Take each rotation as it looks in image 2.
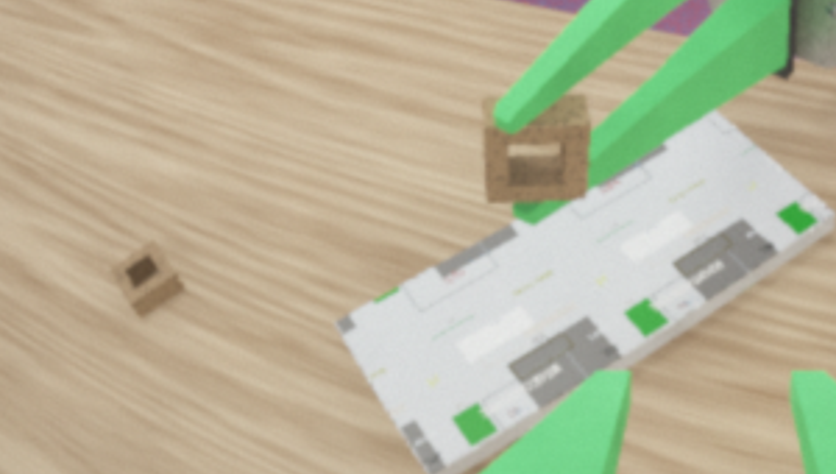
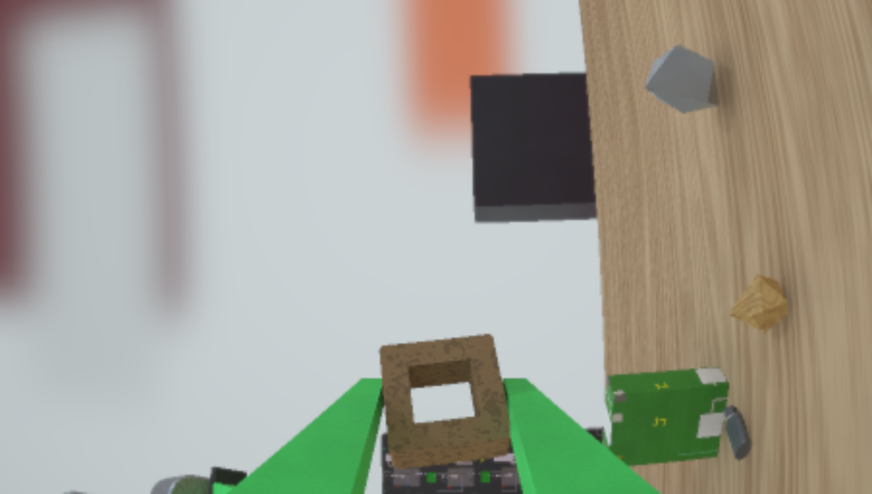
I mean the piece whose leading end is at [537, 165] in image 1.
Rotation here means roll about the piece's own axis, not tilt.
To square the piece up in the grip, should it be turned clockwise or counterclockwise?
clockwise
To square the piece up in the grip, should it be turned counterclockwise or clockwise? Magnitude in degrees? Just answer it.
clockwise, 7°
